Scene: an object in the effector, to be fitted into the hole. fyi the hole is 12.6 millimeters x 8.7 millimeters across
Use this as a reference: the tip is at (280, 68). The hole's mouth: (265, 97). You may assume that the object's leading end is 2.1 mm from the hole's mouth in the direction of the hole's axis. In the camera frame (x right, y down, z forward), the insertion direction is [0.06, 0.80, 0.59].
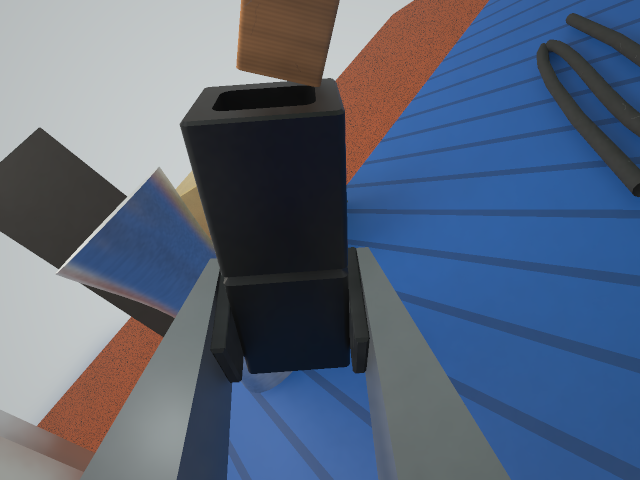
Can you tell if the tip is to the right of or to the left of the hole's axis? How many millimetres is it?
right, 2.4 mm
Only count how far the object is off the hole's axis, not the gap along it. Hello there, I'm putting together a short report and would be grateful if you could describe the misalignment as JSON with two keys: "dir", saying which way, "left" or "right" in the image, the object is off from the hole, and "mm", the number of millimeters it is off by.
{"dir": "right", "mm": 2.4}
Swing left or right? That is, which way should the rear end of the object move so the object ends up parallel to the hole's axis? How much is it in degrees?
left, 15 deg
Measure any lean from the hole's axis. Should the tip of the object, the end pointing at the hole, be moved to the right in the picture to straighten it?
Yes
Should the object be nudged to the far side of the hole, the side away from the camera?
No
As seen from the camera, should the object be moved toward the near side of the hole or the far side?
near
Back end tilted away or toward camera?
toward
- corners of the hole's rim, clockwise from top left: (221, 91), (314, 84), (316, 104), (209, 112)
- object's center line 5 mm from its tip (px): (286, 28)
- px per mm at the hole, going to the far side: 2.3
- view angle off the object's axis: 69 deg
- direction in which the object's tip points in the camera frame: [-0.22, 0.70, 0.68]
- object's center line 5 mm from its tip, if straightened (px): (275, 26)
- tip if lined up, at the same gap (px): (263, 80)
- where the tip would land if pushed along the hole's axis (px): (282, 84)
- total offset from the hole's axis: 6.0 mm
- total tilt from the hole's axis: 18 deg
